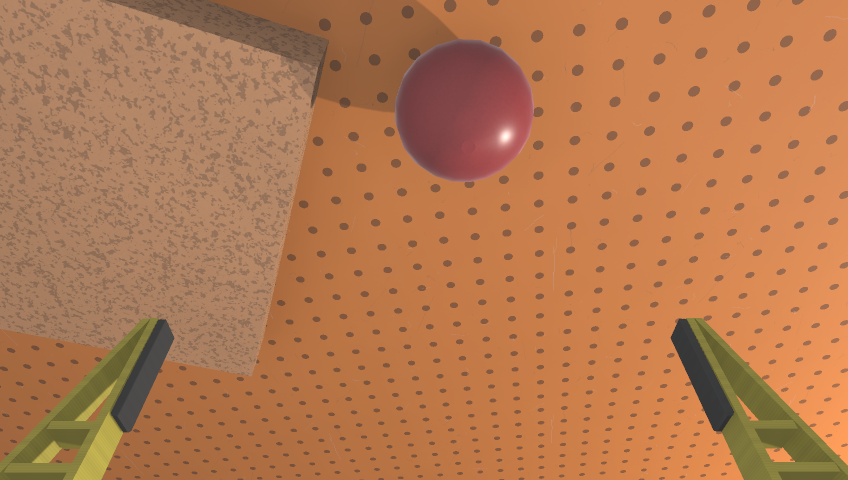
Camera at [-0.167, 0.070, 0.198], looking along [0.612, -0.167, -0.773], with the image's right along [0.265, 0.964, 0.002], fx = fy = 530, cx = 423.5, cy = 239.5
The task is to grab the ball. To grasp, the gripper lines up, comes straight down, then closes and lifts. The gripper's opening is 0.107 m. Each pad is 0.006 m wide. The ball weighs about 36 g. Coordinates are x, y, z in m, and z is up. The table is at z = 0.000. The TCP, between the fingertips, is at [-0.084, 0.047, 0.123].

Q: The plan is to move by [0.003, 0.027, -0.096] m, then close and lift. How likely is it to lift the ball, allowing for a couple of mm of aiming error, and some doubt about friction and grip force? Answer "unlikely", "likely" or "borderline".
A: likely

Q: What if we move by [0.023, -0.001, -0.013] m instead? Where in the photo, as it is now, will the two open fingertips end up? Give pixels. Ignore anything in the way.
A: [235, 346] and [647, 345]

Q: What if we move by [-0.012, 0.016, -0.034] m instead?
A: [251, 177] and [692, 177]

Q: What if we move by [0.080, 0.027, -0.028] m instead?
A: [404, 402] and [720, 401]

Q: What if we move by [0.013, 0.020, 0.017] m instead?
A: [263, 420] and [809, 419]

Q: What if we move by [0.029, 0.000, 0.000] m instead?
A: [237, 404] and [671, 404]

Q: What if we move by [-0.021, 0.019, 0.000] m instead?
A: [198, 235] and [784, 234]

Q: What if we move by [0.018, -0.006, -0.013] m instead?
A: [207, 337] and [628, 337]
